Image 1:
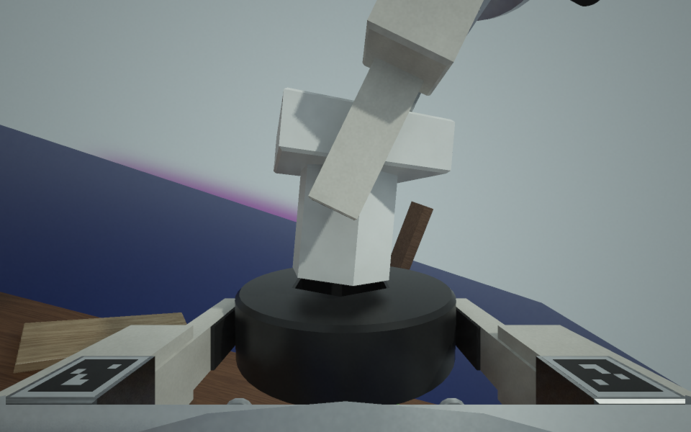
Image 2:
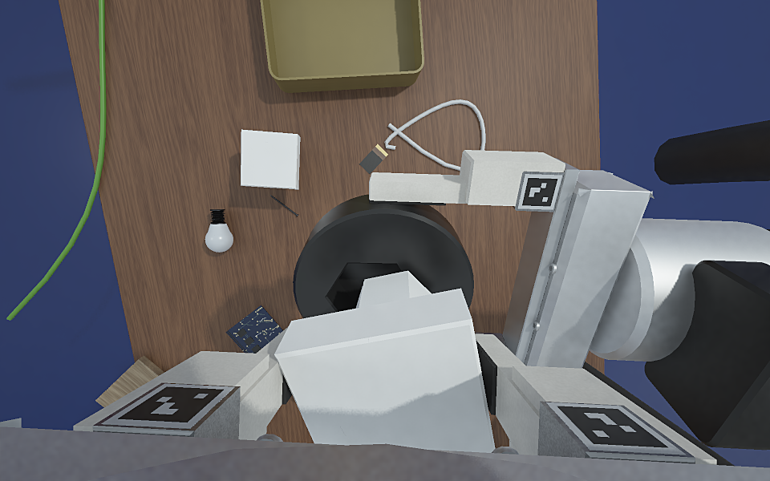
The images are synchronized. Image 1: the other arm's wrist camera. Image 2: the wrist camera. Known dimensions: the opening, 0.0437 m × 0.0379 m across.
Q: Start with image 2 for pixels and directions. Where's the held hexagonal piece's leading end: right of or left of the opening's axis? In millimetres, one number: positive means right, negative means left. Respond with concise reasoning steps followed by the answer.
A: Leading end at (394,307), opening at (371,298)
Gap along the axis ≈ 5.8 mm
Pushed straight in, it lands at (394,300)
Its miss has a component of 22.7 px right
Scale that way ≈ 2.05 px/mm
Offset = 22.7 / 2.05 = 11.1 mm
=> 11.1

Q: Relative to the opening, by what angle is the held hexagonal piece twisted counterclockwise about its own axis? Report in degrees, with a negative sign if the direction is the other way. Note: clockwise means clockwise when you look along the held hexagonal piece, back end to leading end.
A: 15

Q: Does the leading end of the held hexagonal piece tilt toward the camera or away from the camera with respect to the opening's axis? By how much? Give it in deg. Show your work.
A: If it were straight, the held hexagonal piece would be seen about 38° from end-on
It's seen about 33° from end-on
Its back end leans 38 - 33 = 5° toward the camera, so its leading end points away from the camera
=> 5° away

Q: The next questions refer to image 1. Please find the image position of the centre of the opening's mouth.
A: (341,280)

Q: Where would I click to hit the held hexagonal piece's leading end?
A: (338,273)

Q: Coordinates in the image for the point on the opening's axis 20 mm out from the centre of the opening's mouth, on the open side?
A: (341,235)

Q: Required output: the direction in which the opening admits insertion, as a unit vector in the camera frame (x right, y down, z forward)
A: [0.00, 1.00, 0.04]

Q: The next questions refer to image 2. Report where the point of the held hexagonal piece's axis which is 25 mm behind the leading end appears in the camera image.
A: (394,342)

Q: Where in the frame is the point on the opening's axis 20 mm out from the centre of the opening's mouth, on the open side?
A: (370,326)

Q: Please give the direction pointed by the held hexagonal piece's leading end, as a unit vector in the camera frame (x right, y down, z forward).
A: [0.04, -0.36, 0.93]

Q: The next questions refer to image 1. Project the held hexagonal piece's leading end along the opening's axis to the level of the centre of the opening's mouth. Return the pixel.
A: (338,287)
